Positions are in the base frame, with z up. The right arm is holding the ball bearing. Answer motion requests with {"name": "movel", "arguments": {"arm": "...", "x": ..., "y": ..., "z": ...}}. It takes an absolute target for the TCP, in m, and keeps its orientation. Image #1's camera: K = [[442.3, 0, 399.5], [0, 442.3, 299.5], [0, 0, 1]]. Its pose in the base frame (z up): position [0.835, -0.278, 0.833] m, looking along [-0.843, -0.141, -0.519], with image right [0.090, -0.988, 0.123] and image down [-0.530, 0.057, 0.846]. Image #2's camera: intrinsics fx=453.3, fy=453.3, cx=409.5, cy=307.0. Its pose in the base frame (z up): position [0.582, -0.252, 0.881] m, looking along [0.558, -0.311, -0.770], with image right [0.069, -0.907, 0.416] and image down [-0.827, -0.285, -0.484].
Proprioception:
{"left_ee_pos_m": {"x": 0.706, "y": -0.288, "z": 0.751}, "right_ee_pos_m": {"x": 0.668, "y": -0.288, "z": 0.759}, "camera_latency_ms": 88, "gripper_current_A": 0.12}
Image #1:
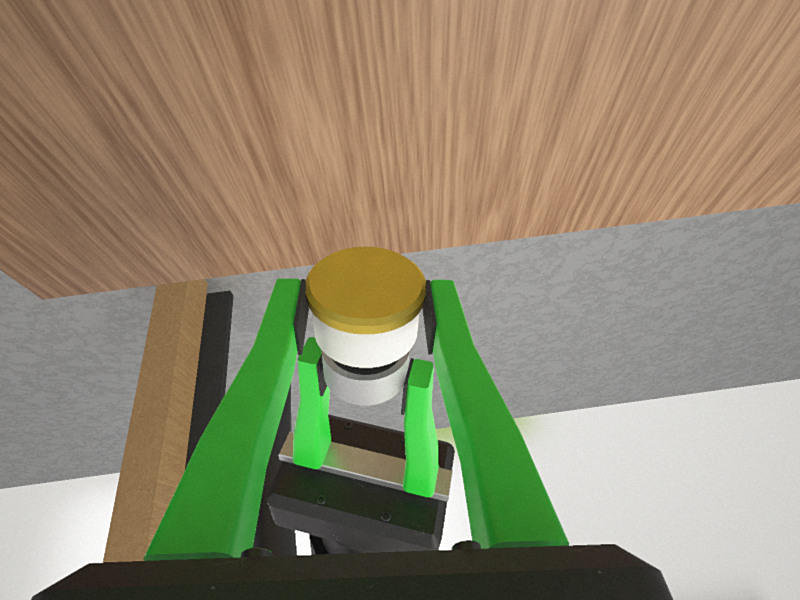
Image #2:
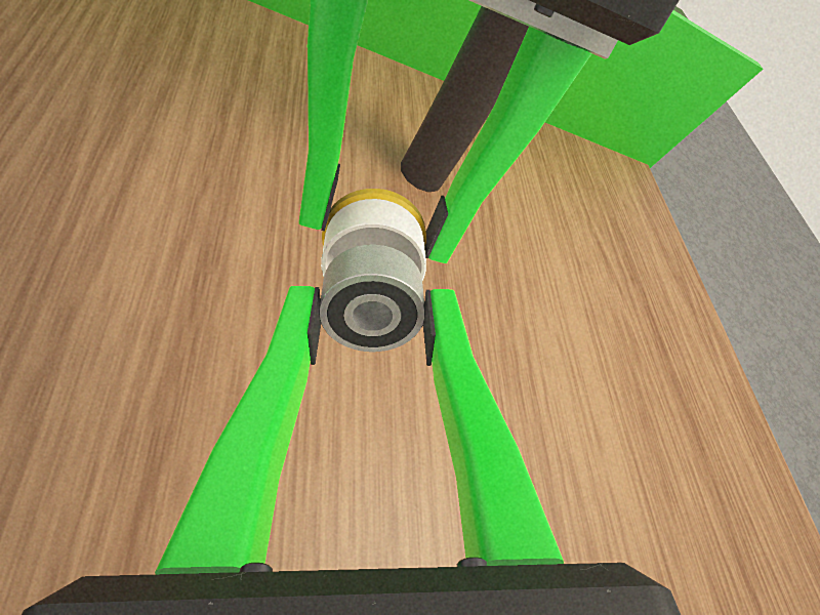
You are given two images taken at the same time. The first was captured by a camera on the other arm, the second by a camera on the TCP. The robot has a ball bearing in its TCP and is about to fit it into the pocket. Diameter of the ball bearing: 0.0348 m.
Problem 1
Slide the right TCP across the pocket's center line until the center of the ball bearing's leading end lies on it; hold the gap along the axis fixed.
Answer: {"name": "movel", "arguments": {"arm": "right", "x": 0.668, "y": -0.288, "z": 0.759}}
